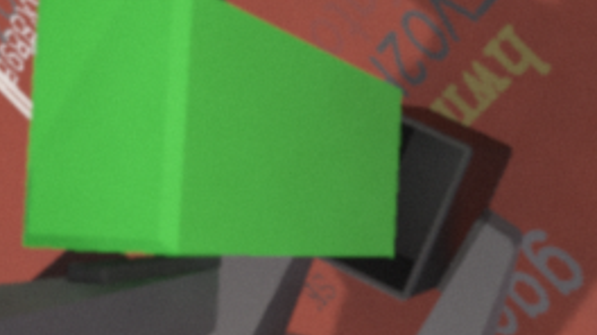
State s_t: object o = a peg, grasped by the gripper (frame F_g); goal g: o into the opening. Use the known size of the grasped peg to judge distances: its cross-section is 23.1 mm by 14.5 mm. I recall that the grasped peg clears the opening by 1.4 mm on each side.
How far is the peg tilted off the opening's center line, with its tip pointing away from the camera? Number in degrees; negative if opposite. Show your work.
If it were straight, the peg would be seen about 19° from end-on
It's seen about 17° from end-on
Its rear end leans 19 - 17 = 2° toward the camera, so its tip points away from the camera
Answer: 2

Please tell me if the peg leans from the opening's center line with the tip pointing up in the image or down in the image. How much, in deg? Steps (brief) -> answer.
Tip at [349, 171]
50 mm back along its center line: [208, 140]
If it were straight, that would be at [190, 179]
The difference has a component of 37.5 px up in the image
At about 9.68 px/mm, that's 37.5 / 9.68 = 3.9 mm
Its rear end leans asin(3.9 / 50) = 4° that way, so its tip points down in the image
Answer: down, 4°

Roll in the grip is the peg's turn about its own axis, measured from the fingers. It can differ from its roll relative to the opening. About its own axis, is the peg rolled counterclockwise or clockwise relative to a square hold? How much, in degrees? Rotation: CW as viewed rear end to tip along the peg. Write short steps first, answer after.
Across its tip, its midline runs from [345, 245] to [353, 98]
Square in the fingers, that would run from [346, 245] to [353, 98]
So it's rolled about 0°
Answer: 0°

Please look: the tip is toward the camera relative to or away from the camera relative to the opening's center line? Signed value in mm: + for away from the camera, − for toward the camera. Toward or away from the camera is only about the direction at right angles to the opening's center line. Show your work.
Tip at [349, 171], opening at [388, 200]
Gap along the axis ≈ 30.8 mm
Pushed straight in, it lands at [411, 168]
Its miss has a component of 26.3 px toward the camera
Scale that way ≈ 5.83 px/mm
Offset = 26.3 / 5.83 = 4.5 mm
Answer: -4.5

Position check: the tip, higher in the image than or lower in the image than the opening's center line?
higher

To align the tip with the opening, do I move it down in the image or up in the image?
down

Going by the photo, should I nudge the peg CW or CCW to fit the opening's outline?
Nudge it 23° CW.

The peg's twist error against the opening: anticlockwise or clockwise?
The twist error is anticlockwise.
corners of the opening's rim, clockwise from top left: [373, 107], [465, 150], [402, 294], [312, 249]
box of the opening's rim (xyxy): [312, 107, 465, 294]
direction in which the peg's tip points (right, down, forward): [0.19, 0.06, 0.98]
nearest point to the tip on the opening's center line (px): [322, 209]
